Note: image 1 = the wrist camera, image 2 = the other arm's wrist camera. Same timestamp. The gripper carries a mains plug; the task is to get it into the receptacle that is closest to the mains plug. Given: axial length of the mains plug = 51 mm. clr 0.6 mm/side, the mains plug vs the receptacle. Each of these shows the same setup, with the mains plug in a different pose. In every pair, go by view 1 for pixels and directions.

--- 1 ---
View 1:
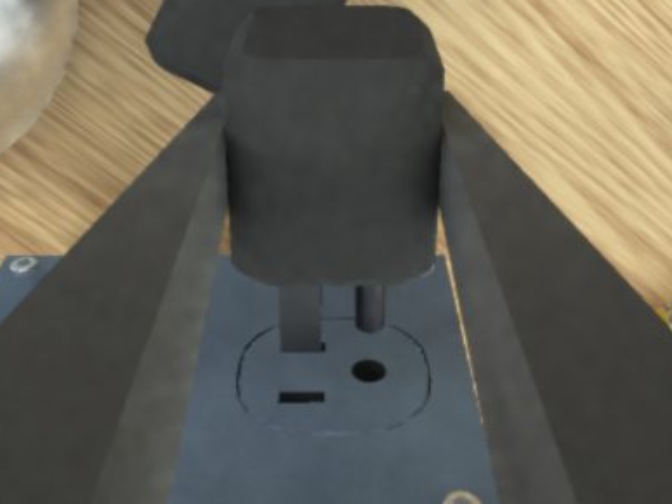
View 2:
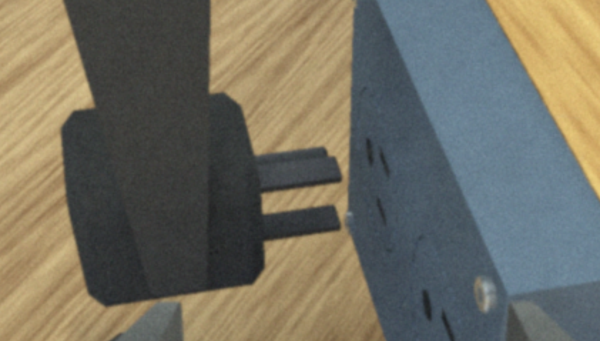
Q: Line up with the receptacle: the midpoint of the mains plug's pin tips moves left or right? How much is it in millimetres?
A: 0.0 mm

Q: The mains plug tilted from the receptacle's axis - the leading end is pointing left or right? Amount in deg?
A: 0°

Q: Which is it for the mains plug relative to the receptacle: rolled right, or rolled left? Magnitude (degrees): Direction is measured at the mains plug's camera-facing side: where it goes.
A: 0°

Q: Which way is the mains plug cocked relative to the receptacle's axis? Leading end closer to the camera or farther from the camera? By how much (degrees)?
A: 0°

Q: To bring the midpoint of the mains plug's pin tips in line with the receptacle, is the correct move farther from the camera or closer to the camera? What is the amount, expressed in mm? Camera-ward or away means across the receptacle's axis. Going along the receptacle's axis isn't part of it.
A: 0.0 mm
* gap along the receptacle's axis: 8.9 mm

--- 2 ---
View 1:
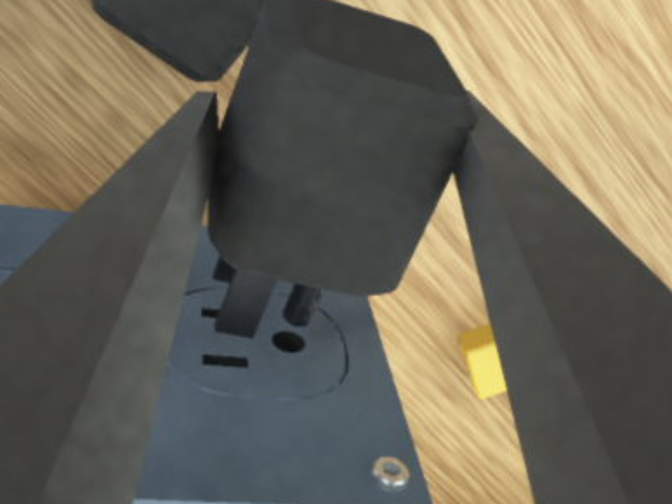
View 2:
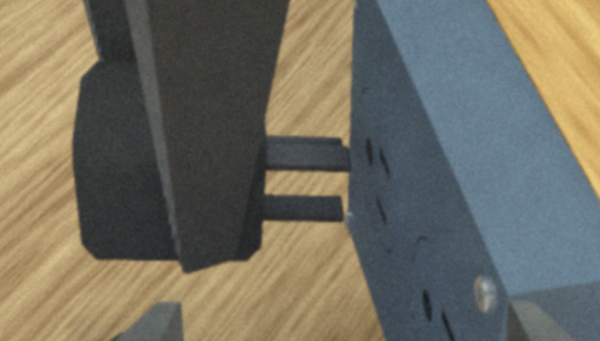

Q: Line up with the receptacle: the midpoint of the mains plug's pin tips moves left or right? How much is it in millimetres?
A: 0.3 mm left

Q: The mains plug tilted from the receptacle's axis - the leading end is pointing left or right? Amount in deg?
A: 9° left

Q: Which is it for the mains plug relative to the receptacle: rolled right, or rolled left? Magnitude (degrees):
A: 1° right

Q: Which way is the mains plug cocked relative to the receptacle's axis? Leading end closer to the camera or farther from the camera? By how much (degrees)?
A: 3° farther

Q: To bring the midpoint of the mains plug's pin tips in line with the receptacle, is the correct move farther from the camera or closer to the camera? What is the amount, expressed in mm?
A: 2.0 mm farther
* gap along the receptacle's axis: 6.7 mm

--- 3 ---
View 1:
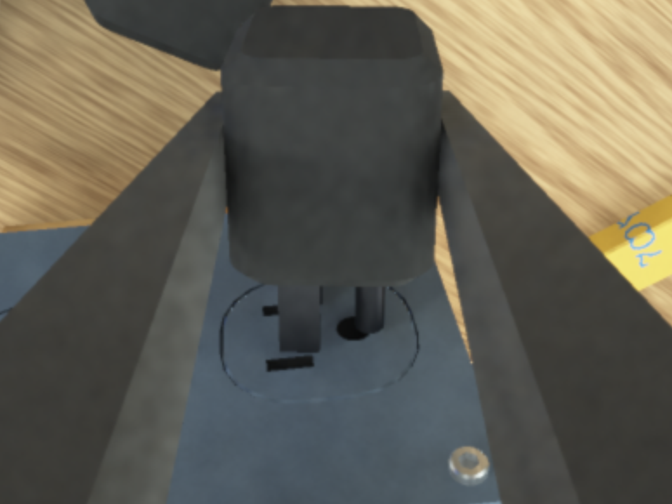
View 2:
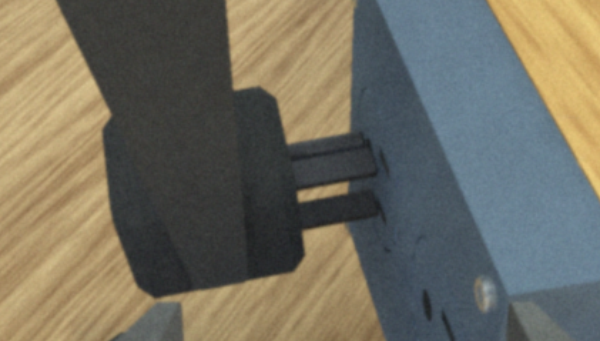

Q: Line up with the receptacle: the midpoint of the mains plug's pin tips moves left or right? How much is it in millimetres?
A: 2.5 mm left

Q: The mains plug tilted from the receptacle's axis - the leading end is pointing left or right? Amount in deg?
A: 2° left

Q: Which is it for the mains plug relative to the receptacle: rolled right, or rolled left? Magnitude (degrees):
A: 8° left

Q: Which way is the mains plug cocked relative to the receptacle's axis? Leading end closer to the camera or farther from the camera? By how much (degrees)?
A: 6° closer

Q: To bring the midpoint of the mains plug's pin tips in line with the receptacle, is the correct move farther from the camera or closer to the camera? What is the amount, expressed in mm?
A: 0.3 mm closer
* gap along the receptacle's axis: 0.8 mm
